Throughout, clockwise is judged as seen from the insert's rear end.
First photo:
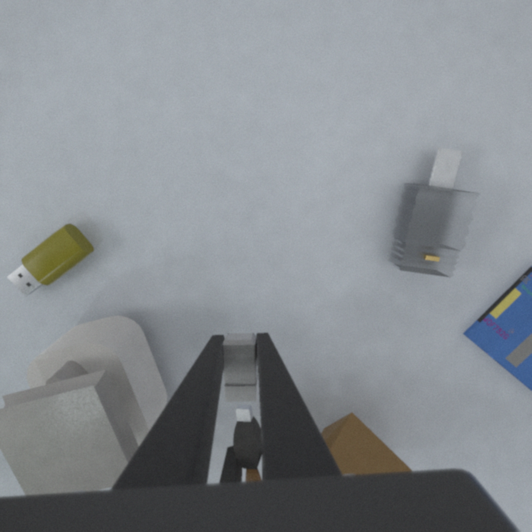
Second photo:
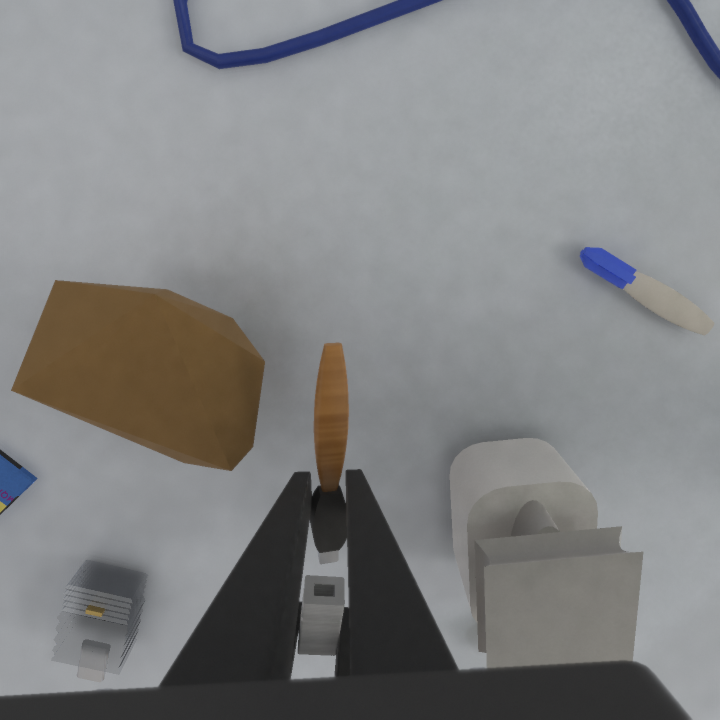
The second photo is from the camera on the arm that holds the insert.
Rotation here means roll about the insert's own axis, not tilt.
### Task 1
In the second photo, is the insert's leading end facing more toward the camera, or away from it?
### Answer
away

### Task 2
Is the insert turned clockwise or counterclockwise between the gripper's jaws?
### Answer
counterclockwise

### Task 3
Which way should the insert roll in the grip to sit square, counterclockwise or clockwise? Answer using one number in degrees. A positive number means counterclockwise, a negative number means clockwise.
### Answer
-11
